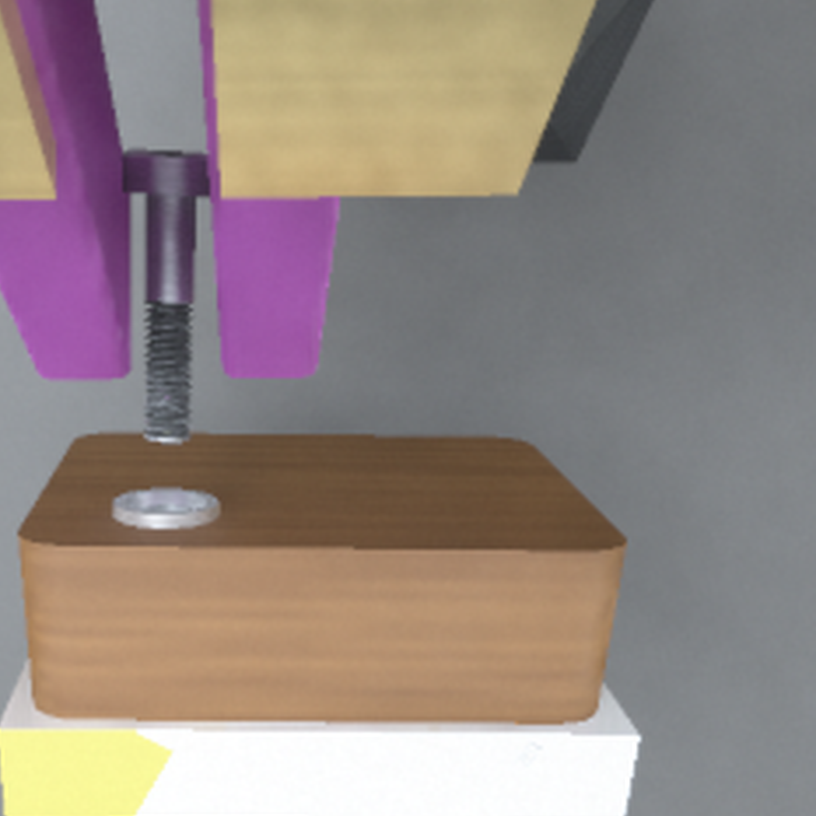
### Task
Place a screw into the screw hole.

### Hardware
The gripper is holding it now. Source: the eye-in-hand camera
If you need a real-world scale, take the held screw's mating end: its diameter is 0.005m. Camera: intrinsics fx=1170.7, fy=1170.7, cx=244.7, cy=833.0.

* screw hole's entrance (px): (165, 501)
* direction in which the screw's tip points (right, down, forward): [-0.05, 0.88, 0.47]
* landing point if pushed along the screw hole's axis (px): (168, 500)
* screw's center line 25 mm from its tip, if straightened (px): (161, 160)
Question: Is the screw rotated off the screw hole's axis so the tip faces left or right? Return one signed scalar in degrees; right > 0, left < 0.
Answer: -2
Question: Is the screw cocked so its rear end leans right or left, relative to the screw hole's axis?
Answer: right
